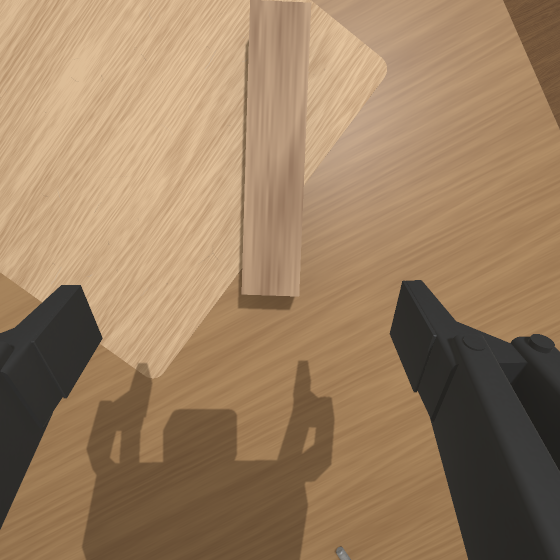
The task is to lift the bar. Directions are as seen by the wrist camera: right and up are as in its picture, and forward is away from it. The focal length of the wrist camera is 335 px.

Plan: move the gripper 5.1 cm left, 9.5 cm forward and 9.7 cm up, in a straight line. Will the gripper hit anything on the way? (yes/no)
yes

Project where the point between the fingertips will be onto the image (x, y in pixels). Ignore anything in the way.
(176, 134)

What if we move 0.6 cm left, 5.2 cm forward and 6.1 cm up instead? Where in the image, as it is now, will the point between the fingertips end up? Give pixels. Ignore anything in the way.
(244, 171)

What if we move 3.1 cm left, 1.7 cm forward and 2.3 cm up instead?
(166, 242)
